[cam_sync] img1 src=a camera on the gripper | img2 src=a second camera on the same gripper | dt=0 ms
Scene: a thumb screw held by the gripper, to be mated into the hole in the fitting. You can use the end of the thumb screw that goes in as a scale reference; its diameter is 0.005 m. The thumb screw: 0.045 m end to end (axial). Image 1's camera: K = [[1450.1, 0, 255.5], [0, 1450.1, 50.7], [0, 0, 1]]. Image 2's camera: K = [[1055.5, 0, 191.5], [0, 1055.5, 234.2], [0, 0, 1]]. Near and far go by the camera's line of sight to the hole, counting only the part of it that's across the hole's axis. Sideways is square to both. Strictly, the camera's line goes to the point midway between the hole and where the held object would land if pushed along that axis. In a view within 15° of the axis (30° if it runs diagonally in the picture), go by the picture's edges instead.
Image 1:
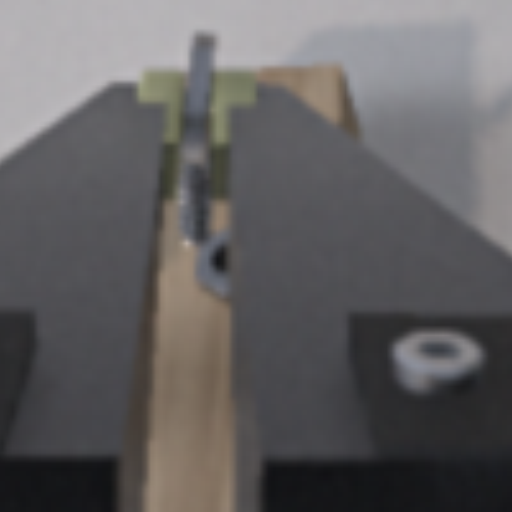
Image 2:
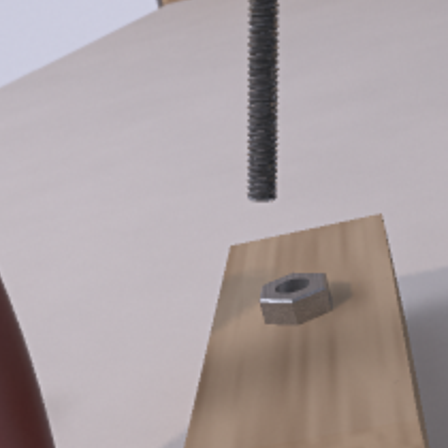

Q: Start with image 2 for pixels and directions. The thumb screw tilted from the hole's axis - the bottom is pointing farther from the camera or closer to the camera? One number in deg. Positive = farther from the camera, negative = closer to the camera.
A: 1.1
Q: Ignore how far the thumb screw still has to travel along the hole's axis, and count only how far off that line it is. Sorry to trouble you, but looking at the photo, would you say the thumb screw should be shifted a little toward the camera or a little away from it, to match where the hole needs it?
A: away
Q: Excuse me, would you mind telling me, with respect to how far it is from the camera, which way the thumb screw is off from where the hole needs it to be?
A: Too near the camera
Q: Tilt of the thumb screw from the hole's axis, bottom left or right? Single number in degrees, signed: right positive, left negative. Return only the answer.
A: -14.3
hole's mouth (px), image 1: (228, 258)
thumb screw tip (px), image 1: (196, 232)
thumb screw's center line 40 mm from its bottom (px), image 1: (199, 92)
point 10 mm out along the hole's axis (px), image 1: (214, 230)
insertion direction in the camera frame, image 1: [0.20, 0.56, 0.80]
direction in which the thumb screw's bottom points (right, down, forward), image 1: [-0.04, 0.57, 0.82]
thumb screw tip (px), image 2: (262, 198)
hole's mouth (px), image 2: (292, 285)
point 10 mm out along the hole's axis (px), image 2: (278, 231)
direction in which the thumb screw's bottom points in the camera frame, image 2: [0.01, 0.95, 0.32]
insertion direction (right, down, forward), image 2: [0.26, 0.92, 0.30]
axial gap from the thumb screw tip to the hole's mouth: 17.3 mm
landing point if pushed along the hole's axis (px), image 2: (287, 296)
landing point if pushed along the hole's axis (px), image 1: (221, 280)
